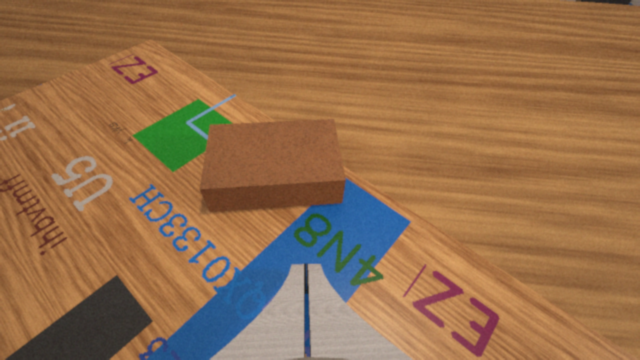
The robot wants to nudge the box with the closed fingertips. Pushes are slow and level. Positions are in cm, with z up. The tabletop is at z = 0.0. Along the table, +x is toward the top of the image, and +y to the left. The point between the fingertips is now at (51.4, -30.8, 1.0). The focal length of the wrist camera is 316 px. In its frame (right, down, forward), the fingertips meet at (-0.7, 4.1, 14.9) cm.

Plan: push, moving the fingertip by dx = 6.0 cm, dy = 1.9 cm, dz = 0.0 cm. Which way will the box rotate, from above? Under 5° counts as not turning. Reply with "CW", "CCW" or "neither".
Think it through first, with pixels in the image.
The push goes from (306, 267) to (276, 169).
In the image, it goes mostly up.
The center of mass is at (275, 163).
The push's line passes through the center of mass.
Pushing up, through the center of mass, slides it with almost no turn.
Answer: neither
